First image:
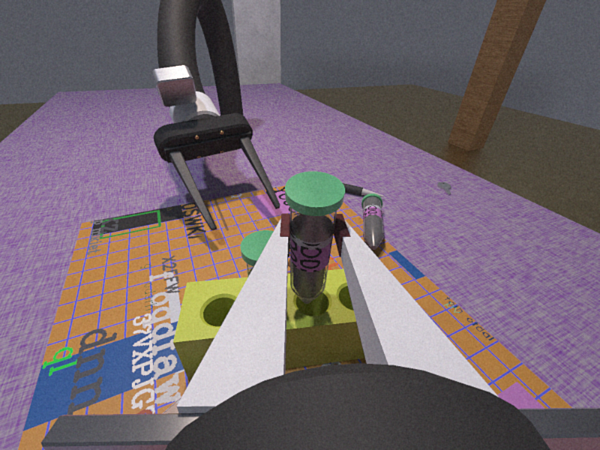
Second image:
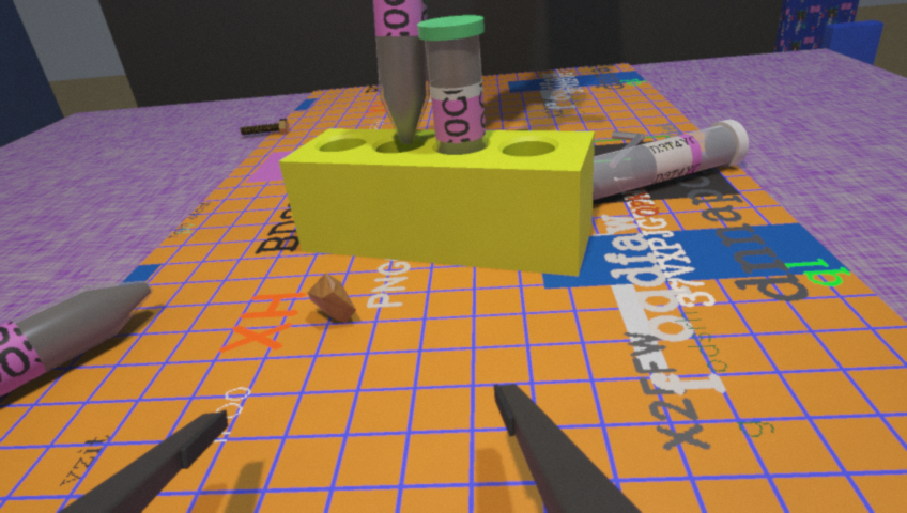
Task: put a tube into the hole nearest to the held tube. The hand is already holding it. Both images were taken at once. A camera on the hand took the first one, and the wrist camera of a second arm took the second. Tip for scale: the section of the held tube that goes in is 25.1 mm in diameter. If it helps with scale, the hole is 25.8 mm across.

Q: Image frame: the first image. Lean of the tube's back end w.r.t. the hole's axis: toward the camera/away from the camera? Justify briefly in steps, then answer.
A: If it were straight, the tube would be seen about 39° from end-on
It's seen about 31° from end-on
Its back end leans 39 - 31 = 8° toward the camera, so its tip points away from the camera
So: Toward

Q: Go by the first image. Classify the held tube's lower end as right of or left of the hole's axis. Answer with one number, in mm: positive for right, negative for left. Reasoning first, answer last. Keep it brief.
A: Tip at (306, 299), hole at (312, 300)
Gap along the axis ≈ 0.6 mm
Pushed straight in, it lands at (306, 300)
Its miss has a component of 6.0 px left
Scale that way ≈ 1.31 px/mm
Offset = 6.0 / 1.31 = 4.6 mm
So: -4.6

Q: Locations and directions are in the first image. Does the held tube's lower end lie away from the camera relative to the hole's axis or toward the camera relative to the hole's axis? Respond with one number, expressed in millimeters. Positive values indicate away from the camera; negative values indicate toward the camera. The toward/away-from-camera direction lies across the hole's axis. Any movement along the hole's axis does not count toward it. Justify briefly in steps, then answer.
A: The first image: tip at (306, 299), hole at (312, 300)
The second image: tip at (407, 142), hole at (399, 143)
Let g be the gap along the axis, d the offset away from the first image's camera, and s the offset to the right in the first image
s ≈ -4.6 mm
In the first image it looks -0.3 mm out along the axis: 0.64 g + 0.77 d + 0.01 s = -0.3
In the second image it looks -0.2 mm out along the axis: 0.95 g - 0.24 d + 0.2 s = -0.2
Solving: g = 0.6 mm, d = -0.8 mm
So: -0.8

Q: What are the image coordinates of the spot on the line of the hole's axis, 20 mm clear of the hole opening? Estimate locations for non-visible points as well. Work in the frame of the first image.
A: (314, 282)

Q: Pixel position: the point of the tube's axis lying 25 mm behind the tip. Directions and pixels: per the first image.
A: (308, 280)

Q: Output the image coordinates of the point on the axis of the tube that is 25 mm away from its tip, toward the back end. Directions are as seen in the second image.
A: (404, 93)

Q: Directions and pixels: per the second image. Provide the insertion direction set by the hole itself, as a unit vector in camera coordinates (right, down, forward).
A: [0.09, 0.86, 0.50]

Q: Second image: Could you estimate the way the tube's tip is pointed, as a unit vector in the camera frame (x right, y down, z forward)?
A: [0.02, 0.92, 0.39]

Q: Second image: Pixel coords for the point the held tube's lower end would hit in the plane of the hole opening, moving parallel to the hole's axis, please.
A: (407, 143)
